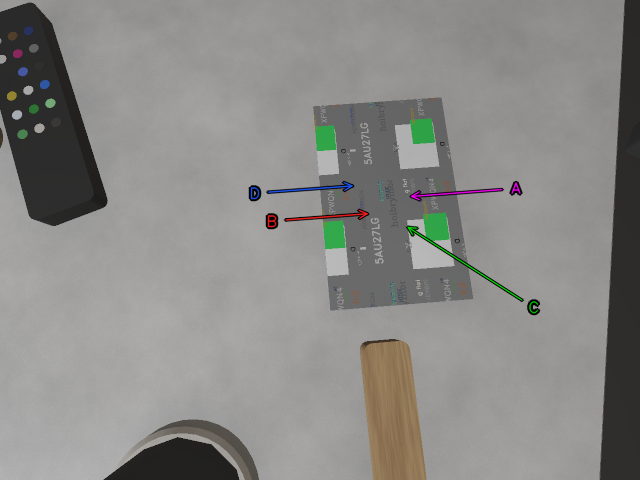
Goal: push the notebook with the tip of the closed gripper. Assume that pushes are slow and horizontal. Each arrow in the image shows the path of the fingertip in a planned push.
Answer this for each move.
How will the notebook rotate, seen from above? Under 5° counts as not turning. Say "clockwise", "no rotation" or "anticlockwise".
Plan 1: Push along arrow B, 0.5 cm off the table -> anticlockwise
